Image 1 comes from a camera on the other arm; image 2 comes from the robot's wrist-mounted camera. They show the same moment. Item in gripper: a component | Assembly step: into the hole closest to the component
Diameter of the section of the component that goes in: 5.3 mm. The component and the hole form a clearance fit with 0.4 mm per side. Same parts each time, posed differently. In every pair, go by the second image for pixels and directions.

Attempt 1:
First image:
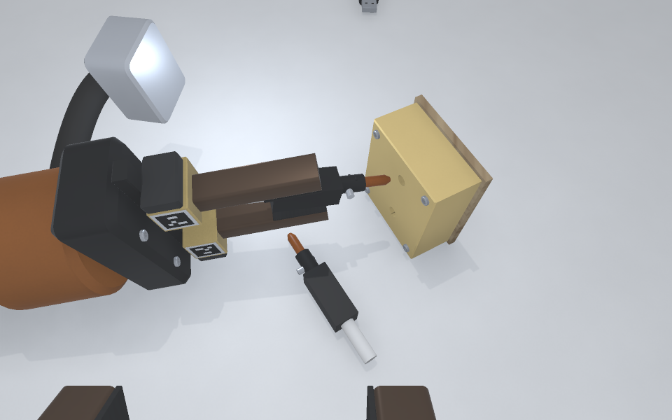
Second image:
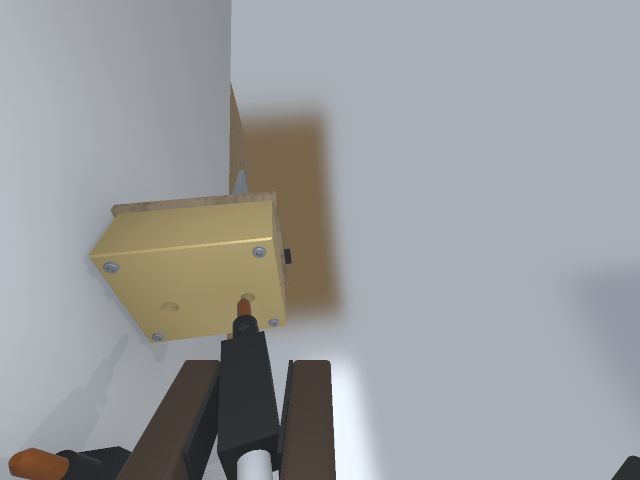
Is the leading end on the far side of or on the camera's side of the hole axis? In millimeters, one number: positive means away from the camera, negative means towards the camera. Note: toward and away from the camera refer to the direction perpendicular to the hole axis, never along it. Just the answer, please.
-4
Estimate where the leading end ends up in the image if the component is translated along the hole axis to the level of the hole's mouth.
(244, 292)
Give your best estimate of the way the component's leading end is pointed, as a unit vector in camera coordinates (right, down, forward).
[-0.27, -0.41, 0.87]

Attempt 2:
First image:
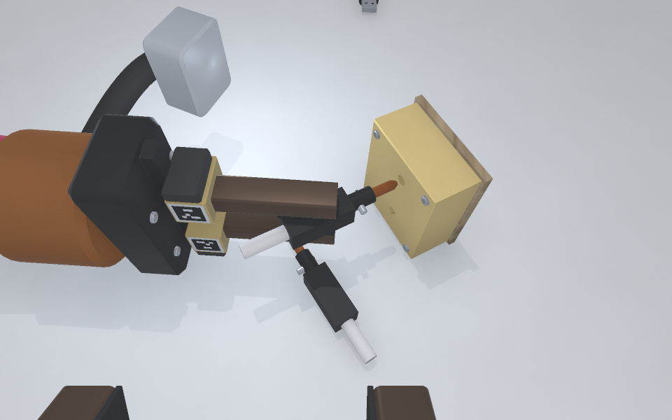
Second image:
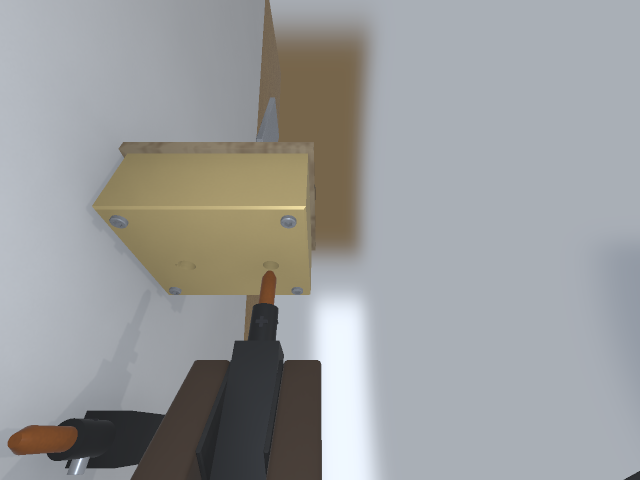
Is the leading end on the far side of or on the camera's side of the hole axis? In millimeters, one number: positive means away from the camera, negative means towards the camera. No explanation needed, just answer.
0
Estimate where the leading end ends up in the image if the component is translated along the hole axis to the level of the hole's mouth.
(271, 265)
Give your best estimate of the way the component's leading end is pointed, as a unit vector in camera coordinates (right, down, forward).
[0.00, -0.79, 0.62]

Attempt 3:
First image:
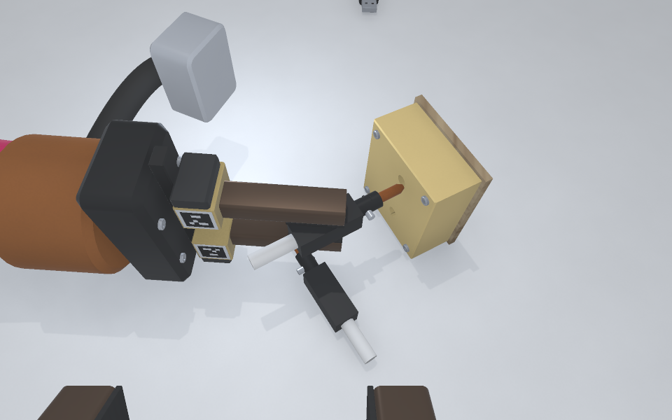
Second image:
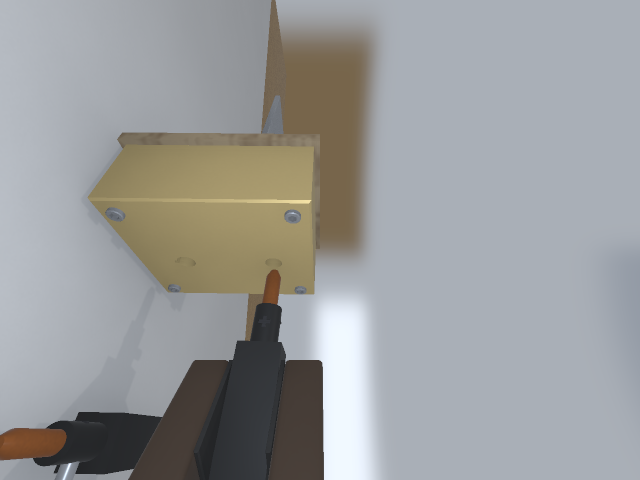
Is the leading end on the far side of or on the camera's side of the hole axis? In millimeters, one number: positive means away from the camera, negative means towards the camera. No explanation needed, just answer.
3
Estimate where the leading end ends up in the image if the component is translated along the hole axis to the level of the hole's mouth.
(275, 268)
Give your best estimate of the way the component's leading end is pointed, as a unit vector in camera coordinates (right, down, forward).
[0.04, -0.80, 0.59]

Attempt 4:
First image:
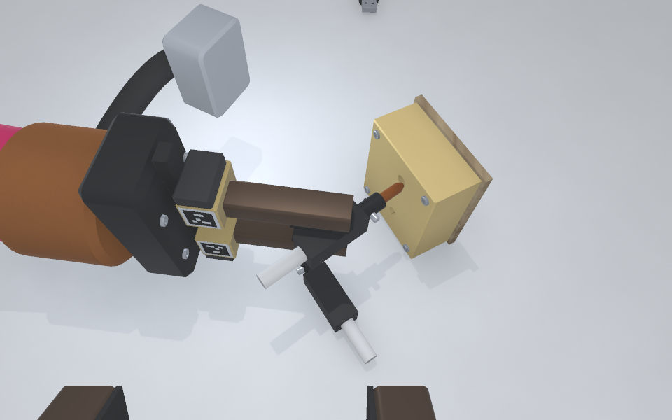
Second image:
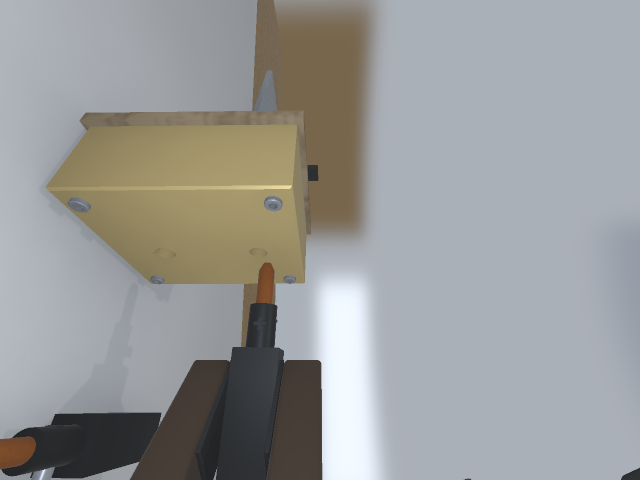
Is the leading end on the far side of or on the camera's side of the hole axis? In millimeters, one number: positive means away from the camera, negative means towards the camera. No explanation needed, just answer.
3
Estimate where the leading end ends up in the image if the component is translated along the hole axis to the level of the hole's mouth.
(268, 258)
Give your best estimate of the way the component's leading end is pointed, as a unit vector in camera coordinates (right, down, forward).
[0.01, -0.91, 0.41]

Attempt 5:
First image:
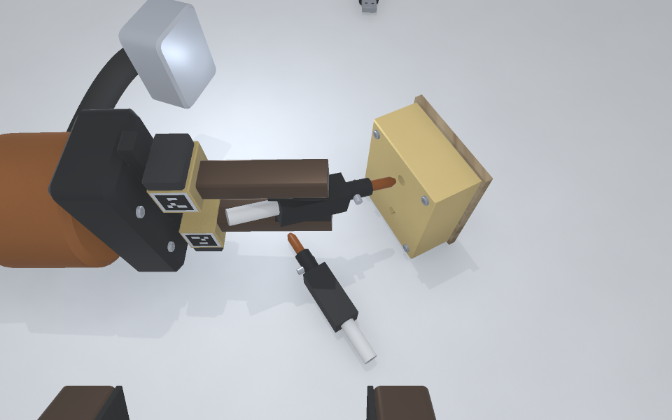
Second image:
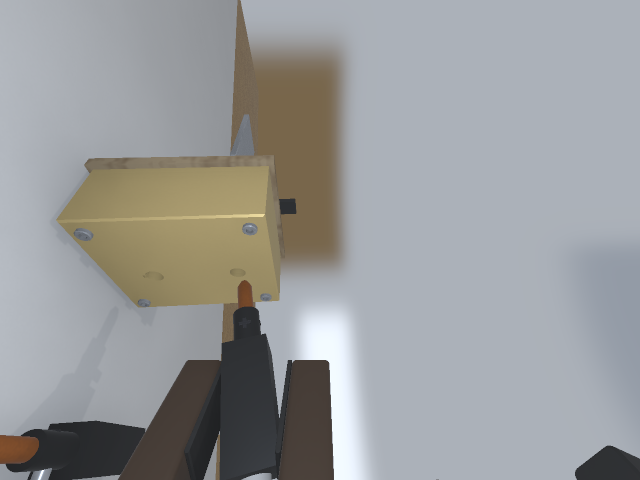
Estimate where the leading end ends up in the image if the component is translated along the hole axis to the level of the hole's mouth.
(245, 272)
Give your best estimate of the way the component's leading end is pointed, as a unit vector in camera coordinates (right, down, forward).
[-0.23, -0.66, 0.72]

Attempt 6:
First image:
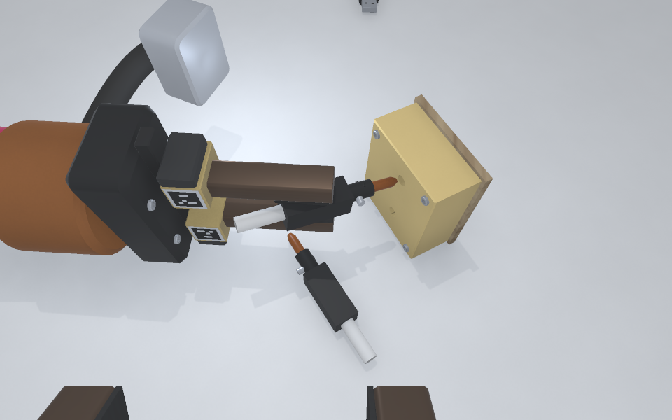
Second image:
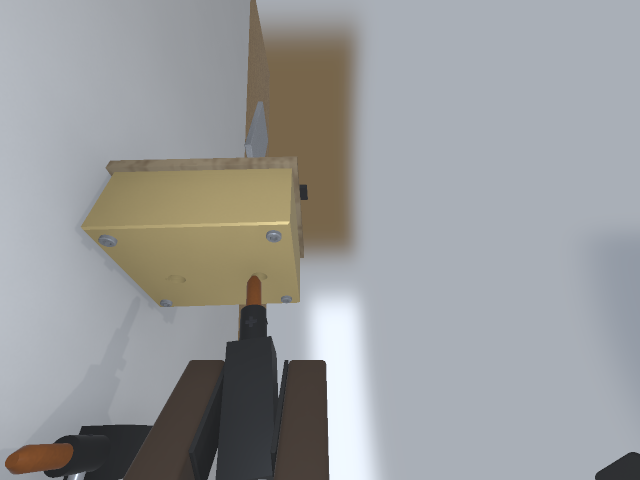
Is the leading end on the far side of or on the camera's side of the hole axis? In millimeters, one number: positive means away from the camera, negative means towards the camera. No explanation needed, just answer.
-2
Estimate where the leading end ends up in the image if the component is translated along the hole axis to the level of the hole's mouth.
(254, 273)
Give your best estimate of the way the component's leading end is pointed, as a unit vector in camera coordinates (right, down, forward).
[-0.14, -0.72, 0.68]
